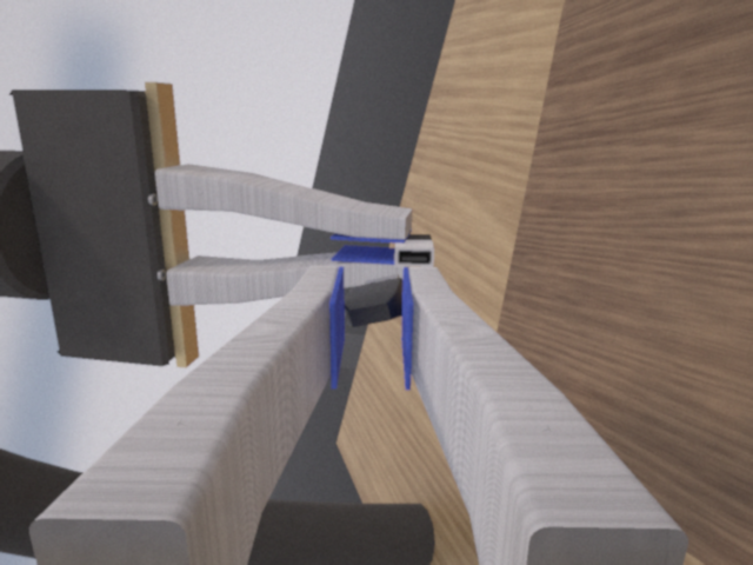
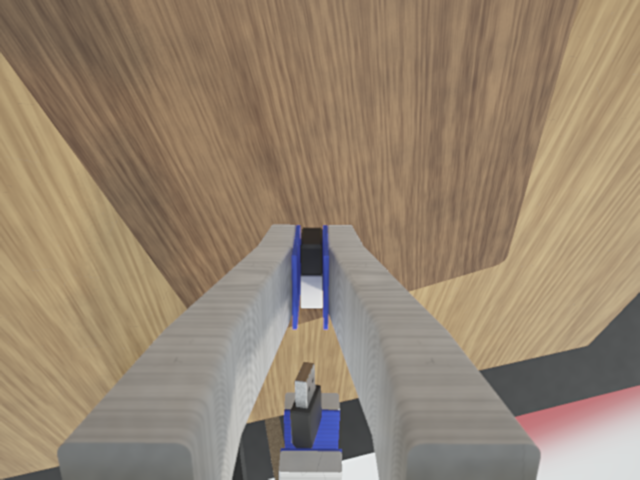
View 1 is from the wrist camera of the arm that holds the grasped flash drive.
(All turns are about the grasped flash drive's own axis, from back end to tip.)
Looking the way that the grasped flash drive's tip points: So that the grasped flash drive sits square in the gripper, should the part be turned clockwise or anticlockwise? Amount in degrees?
14° clockwise

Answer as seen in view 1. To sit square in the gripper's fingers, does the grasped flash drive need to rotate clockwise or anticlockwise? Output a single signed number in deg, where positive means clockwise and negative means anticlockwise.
14

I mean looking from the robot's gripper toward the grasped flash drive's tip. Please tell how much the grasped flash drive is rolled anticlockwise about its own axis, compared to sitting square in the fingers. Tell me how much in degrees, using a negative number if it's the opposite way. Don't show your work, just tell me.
14

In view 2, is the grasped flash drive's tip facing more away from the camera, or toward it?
Toward

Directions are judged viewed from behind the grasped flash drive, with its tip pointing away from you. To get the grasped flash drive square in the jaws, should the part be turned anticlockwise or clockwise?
Clockwise
